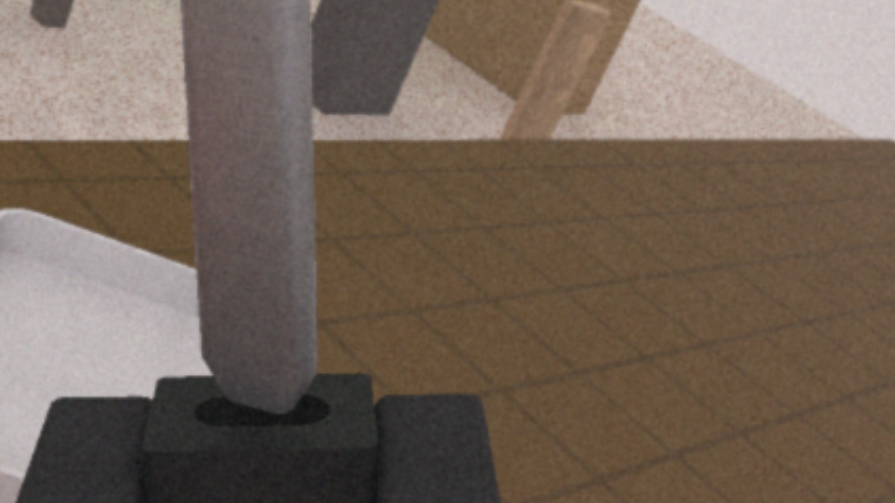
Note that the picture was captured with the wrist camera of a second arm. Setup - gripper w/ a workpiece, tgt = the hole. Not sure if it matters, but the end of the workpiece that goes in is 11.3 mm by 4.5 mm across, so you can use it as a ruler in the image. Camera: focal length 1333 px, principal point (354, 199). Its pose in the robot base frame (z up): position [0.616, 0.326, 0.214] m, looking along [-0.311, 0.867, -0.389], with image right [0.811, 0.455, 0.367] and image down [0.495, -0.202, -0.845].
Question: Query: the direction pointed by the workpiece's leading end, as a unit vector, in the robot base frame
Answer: [0.33, 0.17, -0.93]

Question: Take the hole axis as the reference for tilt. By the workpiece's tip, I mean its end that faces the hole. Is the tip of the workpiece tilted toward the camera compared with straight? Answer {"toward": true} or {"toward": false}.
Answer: {"toward": false}

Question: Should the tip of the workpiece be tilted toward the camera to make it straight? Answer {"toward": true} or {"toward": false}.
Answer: {"toward": true}

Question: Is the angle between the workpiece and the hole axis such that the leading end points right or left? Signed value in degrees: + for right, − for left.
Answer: 0

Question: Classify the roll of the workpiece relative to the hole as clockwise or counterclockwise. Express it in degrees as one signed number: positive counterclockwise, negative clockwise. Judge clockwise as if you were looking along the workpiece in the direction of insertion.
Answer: -29

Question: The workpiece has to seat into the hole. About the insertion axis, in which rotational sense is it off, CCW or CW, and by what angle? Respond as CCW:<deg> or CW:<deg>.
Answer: CW:29

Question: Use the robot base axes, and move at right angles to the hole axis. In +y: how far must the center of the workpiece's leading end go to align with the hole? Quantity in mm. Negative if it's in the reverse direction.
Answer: 2

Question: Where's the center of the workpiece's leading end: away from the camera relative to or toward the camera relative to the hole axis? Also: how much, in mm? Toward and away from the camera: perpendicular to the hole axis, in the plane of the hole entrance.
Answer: toward, 2 mm

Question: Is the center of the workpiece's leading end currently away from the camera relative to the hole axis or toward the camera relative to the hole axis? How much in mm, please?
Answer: toward, 2 mm

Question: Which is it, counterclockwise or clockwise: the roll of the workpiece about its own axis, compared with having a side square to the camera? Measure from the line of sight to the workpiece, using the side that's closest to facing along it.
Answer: clockwise
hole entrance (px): (262, 410)
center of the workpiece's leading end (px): (260, 399)
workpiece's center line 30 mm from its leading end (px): (248, 86)
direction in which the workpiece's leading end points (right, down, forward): [0.00, 0.91, 0.41]
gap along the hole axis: 2 mm
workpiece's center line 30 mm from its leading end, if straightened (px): (249, 79)
